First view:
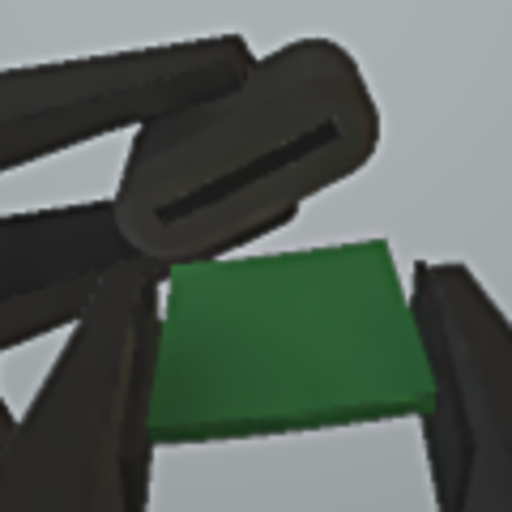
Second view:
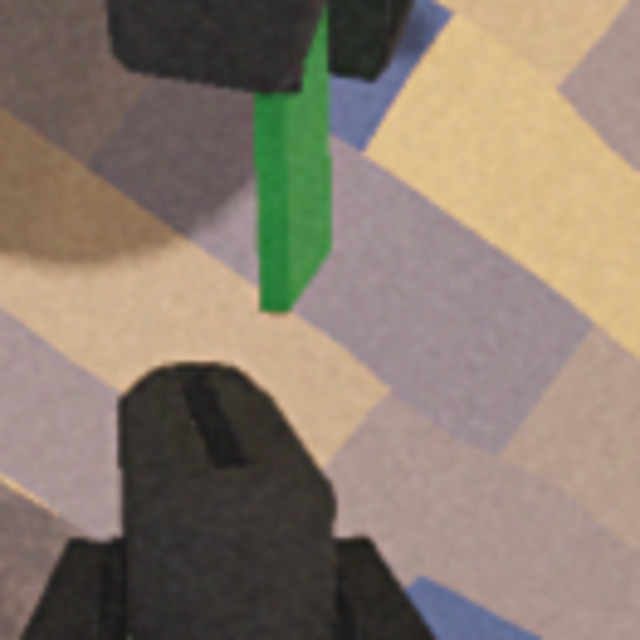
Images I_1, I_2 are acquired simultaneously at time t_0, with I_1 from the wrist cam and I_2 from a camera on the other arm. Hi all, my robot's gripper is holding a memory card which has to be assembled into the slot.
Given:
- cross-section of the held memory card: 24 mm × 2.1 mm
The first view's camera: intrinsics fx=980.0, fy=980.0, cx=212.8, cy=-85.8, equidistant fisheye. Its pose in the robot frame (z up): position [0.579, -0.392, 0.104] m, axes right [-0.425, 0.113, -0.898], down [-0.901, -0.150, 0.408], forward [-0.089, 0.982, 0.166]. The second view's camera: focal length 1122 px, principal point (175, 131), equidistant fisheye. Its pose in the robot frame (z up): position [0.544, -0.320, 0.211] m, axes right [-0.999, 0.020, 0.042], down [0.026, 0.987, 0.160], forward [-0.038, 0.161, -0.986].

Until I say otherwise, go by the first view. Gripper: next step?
Roll the memory card 21 degrees anticlockwise, as seen from its tail end. Shift the memory card 3 mm to the left and 7 mm nearer to the camera. Then guide it straight in.

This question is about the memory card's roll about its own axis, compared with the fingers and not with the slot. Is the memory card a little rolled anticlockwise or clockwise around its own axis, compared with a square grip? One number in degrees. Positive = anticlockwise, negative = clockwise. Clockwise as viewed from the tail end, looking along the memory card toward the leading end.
7
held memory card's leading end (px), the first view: (280, 260)
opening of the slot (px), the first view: (246, 175)
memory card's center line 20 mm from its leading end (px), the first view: (287, 351)
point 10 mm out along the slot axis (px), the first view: (247, 208)
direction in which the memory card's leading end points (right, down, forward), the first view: [0.03, -0.10, 0.99]
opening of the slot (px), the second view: (208, 411)
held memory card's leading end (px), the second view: (301, 278)
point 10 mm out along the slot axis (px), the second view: (205, 284)
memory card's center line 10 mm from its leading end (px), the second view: (298, 147)
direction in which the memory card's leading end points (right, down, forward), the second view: [0.04, 1.00, 0.06]
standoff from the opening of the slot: 10 mm
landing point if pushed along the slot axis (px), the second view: (301, 404)
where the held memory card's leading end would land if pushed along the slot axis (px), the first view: (276, 223)
